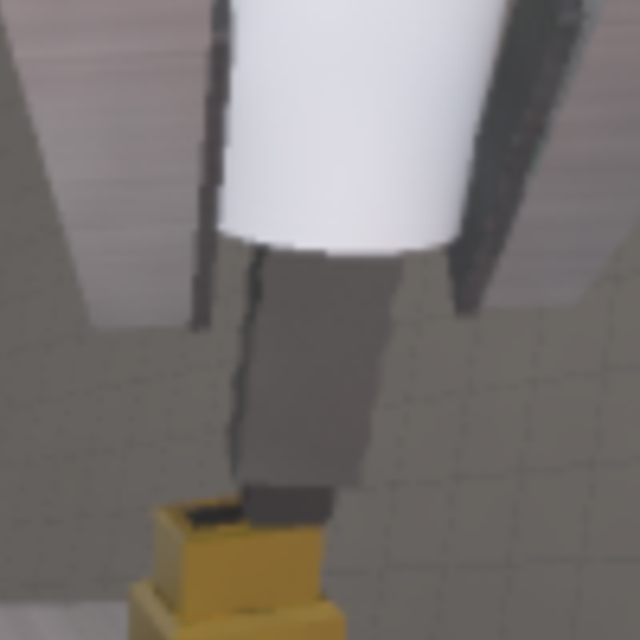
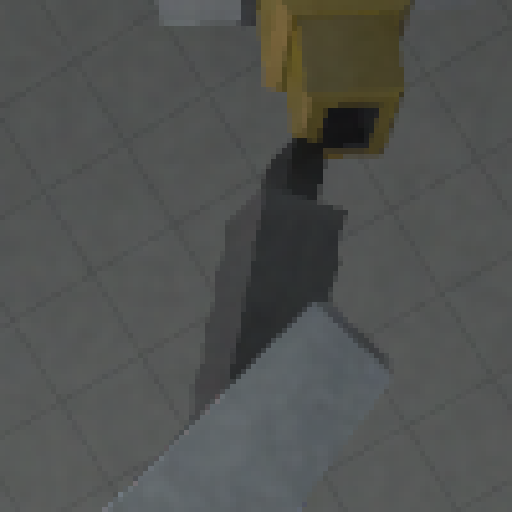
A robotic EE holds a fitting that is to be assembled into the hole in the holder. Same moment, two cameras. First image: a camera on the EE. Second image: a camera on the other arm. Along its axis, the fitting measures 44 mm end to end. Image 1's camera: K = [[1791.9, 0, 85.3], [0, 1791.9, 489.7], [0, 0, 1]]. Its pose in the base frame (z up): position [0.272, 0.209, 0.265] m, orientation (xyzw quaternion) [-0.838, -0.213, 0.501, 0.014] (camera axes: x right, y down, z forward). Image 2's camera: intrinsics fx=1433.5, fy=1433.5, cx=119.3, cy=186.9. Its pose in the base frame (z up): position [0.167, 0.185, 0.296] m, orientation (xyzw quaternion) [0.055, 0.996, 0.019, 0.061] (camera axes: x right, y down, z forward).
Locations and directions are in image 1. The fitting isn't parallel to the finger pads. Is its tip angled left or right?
Left

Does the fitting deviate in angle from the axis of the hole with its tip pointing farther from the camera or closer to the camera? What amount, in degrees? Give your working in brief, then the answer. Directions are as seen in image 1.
If it were straight, the fitting would be seen about 66° from end-on
It's seen about 53° from end-on
Its back end leans 66 - 53 = 13° closer to the camera, so its tip points farther from the camera
Final answer: 13° farther

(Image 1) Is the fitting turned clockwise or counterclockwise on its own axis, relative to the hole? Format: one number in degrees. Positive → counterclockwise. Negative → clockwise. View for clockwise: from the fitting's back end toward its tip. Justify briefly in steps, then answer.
Across its tip, its midline runs from [249, 518] to [317, 520]
Matched to the hole, that would run from [251, 524] to [314, 515]
So it's rolled about 16° clockwise
Final answer: -16

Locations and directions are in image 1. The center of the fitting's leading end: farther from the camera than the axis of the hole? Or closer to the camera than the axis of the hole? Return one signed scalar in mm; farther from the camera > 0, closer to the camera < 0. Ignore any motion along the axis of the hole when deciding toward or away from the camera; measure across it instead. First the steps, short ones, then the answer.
Image 1: tip at [283, 519], hole at [236, 512]
Image 2: tip at [296, 152], hole at [347, 129]
Let g be the gap along the axis, d the offset away from image 1's camera, and s the offset to the right in image 1
s ≈ 3.5 mm
In image 1 it looks -0.5 mm out along the axis: 0.92 g + 0.4 d - 0.01 s = -0.5
In image 2 it looks -4.0 mm across the axis (right is positive): 0.85 d - 0.53 s = -4.0
Solving: g = 0.6 mm, d = -2.5 mm
Final answer: -2.5

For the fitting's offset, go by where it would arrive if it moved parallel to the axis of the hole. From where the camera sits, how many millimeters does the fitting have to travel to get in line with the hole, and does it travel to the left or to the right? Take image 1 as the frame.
3.5 mm, to the left

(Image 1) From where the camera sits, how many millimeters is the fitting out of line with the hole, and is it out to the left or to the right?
3.5 mm, to the right

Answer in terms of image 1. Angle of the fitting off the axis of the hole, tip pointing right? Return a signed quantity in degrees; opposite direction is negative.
-6
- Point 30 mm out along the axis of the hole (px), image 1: [240, 115]
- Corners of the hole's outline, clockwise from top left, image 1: [182, 510], [273, 497], [290, 514], [197, 528]
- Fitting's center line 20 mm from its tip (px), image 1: [320, 285]
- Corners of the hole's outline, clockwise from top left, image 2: [329, 108], [378, 105], [364, 148], [319, 151]
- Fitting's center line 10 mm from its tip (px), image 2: [274, 273]
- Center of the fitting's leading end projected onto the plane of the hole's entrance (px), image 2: [295, 144]
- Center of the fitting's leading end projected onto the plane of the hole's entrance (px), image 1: [283, 526]

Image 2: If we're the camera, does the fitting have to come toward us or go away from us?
toward us

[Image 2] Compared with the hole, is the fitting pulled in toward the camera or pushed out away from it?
Pushed out
